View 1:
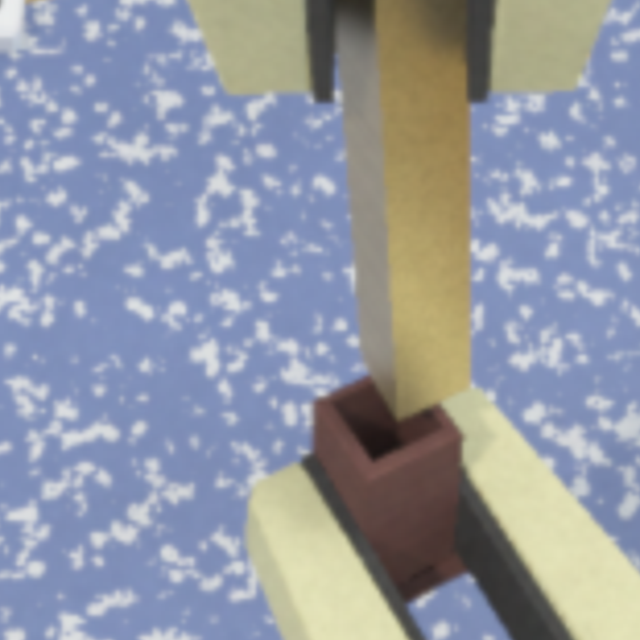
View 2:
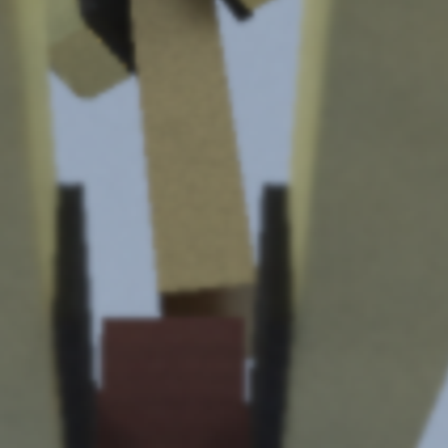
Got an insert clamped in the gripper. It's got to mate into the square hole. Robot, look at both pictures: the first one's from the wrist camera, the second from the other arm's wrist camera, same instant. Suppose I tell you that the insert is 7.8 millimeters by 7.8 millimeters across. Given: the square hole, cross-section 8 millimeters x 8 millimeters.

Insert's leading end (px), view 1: (415, 373)
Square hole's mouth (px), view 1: (387, 415)
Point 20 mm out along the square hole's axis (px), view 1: (393, 278)
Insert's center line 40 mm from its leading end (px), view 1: (403, 66)
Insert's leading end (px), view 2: (210, 325)
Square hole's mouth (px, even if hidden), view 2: (172, 365)
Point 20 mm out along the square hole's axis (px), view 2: (172, 201)
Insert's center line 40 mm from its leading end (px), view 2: (176, 40)
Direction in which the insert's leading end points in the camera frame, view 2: [0.07, 0.77, -0.63]
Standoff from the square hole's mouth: 4.5 mm
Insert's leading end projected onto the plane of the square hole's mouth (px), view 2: (211, 365)
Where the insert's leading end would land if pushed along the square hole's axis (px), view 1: (413, 402)
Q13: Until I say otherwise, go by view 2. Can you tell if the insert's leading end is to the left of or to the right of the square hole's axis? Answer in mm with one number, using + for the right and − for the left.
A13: +3.0
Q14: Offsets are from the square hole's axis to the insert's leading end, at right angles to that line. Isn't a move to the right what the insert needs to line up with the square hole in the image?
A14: No
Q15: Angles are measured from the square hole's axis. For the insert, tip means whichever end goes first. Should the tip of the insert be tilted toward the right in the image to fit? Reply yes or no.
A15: no
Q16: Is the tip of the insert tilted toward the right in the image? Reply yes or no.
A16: yes
